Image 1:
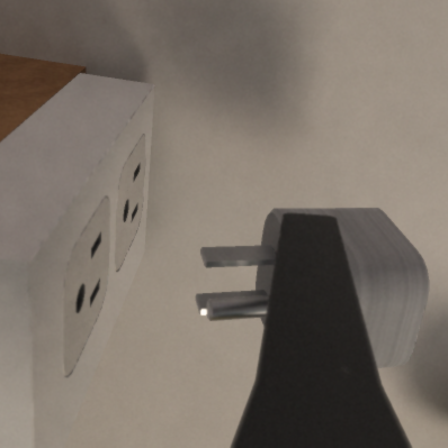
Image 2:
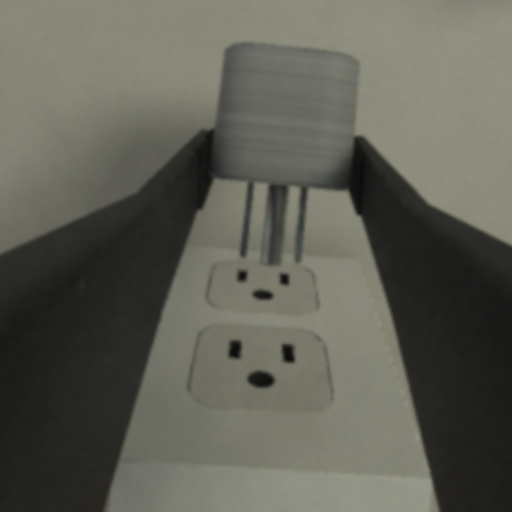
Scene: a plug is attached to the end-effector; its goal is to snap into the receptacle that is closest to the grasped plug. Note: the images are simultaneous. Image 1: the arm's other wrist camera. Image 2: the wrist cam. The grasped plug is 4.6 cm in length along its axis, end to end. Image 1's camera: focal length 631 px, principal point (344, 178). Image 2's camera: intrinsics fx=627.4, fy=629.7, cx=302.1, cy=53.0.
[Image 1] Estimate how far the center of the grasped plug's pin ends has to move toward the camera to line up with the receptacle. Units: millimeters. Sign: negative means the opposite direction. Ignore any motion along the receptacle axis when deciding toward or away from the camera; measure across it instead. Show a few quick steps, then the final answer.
Image 1: tip at (203, 294), receptacle at (88, 282)
Image 2: tip at (270, 261), receptacle at (261, 363)
Let g be the gap along the axis, d the offset away from image 1's camera, and s the offset downward in image 1
s ≈ -0.1 mm
In image 1 it looks 23.8 mm out along the axis: 0.98 g + 0.22 d = 23.8
In image 2 it looks -0.5 mm across the axis (right is positive): 0.54 d + 0.84 s = -0.5
Solving: g = 24.5 mm, d = -0.8 mm
=> -0.8

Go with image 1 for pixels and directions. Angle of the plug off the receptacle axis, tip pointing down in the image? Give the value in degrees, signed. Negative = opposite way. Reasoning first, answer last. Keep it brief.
Tip at (203, 294)
30 mm back along its center line: (329, 286)
If it were straight, that would be at (337, 308)
The difference has a component of 21.4 px up in the image
At about 4.35 px/mm, that's 21.4 / 4.35 = 4.9 mm
Its tail end leans asin(4.9 / 30) = 9° that way, so its tip points down in the image
=> 9

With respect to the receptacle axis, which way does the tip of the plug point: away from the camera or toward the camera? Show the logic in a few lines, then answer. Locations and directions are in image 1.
If it were straight, the plug would be seen about 87° from end-on
It's seen about 101° from end-on
Its tail end leans 101 - 87 = 14° away from the camera, so its tip points toward the camera
=> Toward
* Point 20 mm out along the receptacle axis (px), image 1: (182, 292)
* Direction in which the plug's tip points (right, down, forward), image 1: [-0.92, -0.01, -0.40]
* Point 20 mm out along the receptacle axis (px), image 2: (270, 280)
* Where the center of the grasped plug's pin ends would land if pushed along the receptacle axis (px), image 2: (259, 365)
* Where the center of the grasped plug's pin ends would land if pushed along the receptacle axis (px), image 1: (88, 281)
